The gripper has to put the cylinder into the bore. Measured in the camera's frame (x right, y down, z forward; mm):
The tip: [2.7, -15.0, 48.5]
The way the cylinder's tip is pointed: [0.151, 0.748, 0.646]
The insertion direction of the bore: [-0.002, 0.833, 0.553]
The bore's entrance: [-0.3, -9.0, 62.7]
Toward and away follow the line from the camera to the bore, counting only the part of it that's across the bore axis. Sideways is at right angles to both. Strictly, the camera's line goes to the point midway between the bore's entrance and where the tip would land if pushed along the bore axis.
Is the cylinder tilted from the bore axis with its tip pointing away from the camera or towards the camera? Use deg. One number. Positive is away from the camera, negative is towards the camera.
7

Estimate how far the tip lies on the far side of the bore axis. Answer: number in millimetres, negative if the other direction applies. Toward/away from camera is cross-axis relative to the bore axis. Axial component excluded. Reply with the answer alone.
-8

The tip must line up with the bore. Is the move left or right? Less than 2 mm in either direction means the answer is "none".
Left

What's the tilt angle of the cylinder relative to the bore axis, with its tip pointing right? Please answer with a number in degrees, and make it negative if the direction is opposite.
9
